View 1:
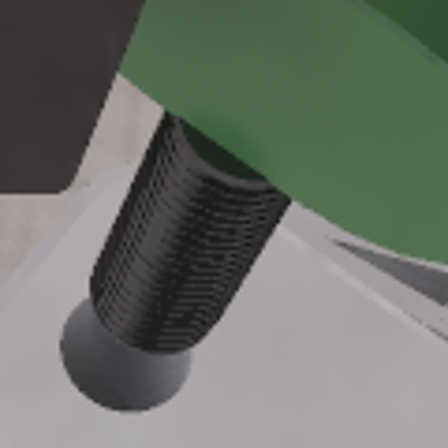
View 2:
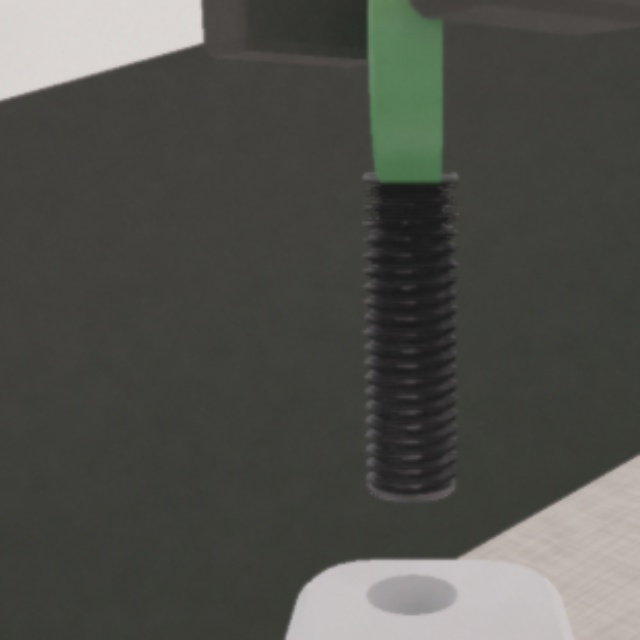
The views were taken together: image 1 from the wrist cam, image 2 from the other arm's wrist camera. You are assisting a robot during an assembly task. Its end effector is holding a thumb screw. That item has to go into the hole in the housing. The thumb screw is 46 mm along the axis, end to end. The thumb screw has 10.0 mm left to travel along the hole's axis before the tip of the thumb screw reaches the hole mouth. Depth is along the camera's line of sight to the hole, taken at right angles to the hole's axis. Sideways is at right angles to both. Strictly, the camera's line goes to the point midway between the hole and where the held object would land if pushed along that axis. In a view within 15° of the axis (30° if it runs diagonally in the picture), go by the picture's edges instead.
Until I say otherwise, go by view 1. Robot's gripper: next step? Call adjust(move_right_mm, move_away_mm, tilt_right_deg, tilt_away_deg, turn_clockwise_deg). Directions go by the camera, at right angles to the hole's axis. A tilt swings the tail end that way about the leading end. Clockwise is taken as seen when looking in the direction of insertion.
adjust(0.0, 0.0, 0, 0, 0)
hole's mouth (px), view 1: [126, 349]
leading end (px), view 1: [154, 295]
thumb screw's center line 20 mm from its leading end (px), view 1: [223, 165]
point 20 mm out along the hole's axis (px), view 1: [187, 234]
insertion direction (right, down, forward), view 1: [-0.01, 0.36, 0.93]
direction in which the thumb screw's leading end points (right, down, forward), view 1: [-0.01, 0.36, 0.93]
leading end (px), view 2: [411, 487]
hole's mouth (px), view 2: [412, 593]
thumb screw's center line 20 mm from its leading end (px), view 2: [410, 257]
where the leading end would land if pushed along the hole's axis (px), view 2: [412, 593]
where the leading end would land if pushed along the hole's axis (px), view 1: [126, 349]
